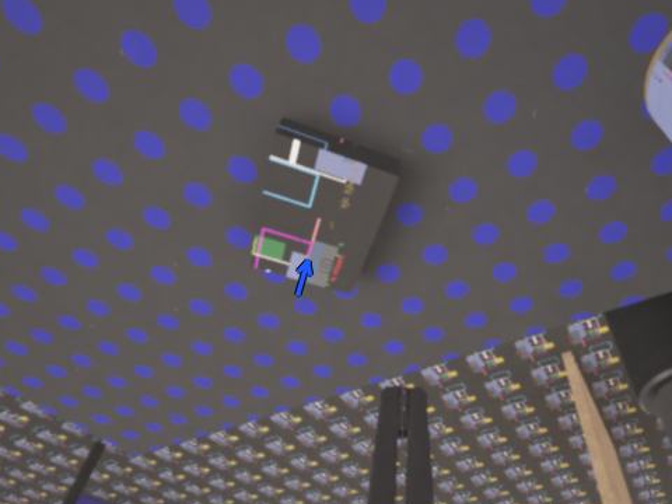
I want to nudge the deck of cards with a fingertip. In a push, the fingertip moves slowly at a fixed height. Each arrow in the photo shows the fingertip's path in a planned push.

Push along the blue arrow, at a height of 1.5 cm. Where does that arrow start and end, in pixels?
From [298, 294] to [307, 261]

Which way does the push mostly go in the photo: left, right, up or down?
up

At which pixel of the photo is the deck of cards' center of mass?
[320, 216]

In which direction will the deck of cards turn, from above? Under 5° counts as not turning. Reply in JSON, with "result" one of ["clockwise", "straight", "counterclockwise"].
{"result": "straight"}
